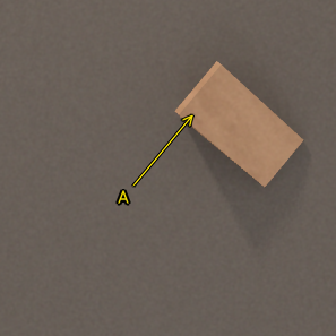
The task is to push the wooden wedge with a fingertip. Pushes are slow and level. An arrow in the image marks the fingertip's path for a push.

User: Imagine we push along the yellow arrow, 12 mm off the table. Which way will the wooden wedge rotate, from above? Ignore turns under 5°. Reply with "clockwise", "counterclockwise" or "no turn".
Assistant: clockwise
